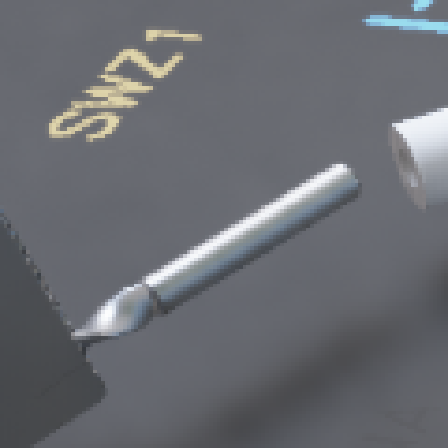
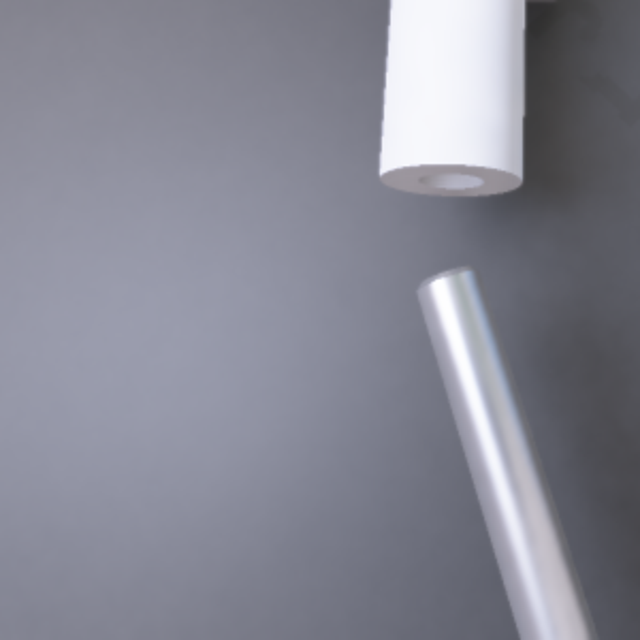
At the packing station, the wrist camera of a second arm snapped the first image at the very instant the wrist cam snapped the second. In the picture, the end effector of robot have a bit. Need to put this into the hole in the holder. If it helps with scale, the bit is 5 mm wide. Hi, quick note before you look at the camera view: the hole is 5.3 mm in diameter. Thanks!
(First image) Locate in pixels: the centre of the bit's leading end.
[349, 179]
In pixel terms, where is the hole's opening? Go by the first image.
[407, 168]
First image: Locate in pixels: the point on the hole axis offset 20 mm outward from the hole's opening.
[258, 218]
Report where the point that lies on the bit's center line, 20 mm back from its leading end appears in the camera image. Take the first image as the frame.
[222, 255]
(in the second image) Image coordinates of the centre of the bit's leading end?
[446, 275]
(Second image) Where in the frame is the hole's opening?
[451, 181]
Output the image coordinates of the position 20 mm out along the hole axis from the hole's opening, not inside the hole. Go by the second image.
[441, 446]
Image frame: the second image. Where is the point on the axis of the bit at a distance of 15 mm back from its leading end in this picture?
[508, 474]
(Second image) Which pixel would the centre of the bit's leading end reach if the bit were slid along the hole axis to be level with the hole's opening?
[450, 177]
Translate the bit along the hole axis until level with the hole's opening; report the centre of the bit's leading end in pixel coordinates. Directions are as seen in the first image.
[406, 160]
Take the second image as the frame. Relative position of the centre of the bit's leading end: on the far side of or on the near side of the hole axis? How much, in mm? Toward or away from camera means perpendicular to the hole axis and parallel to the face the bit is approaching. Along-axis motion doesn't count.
near side, 1 mm
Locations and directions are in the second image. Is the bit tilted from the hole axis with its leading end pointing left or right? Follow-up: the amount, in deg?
left, 19°
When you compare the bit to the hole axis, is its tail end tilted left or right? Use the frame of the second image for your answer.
right
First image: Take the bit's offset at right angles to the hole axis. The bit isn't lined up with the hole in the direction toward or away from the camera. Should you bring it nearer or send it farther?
Farther
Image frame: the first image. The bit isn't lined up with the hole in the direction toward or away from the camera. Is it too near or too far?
Too near
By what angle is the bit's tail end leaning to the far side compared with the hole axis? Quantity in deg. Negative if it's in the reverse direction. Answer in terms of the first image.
-16
